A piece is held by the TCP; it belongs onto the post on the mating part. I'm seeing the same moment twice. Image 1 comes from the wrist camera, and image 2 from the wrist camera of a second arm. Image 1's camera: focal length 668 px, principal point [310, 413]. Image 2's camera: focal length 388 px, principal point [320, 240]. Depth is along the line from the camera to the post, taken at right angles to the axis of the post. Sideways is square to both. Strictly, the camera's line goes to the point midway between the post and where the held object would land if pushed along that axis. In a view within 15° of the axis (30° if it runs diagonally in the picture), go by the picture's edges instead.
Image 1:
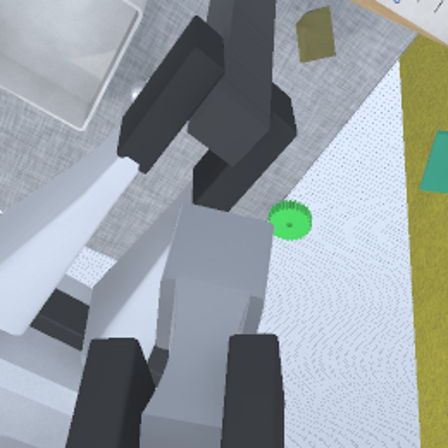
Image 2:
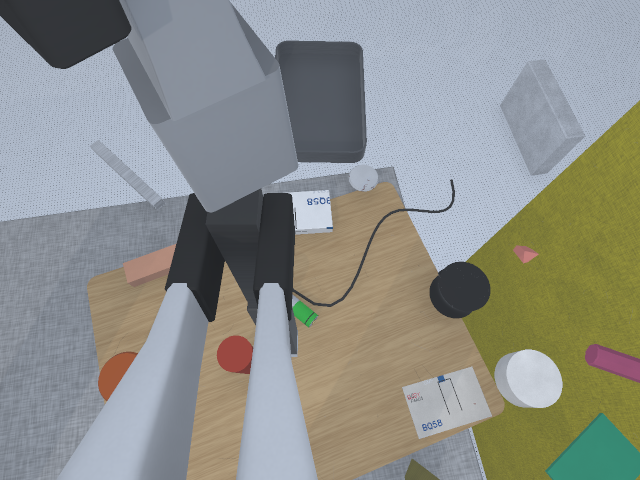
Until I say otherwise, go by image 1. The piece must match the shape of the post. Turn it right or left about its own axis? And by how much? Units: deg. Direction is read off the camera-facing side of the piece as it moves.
30° right

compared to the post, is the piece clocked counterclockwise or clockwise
counterclockwise

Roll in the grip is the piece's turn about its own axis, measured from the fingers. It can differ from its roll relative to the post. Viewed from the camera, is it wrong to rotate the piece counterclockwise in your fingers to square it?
No

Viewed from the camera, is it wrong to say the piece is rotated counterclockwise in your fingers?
Yes

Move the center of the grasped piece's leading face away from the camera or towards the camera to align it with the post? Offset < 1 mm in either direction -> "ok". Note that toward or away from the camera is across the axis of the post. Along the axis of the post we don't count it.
Towards

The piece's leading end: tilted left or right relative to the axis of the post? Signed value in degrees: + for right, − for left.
3

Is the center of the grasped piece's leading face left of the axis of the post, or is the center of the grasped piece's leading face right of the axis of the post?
Right

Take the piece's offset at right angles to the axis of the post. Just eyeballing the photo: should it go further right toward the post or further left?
It should go further left.

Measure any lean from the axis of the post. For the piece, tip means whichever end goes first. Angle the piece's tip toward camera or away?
toward

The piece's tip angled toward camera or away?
away
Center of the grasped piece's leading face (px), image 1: [222, 248]
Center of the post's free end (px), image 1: [227, 131]
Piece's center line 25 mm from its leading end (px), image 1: [205, 334]
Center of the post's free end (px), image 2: [233, 202]
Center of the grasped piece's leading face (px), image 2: [234, 156]
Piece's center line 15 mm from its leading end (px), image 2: [209, 96]
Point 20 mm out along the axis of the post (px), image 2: [215, 153]
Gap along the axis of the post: 27 mm
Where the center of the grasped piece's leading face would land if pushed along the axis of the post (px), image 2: [255, 226]
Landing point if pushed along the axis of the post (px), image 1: [231, 168]
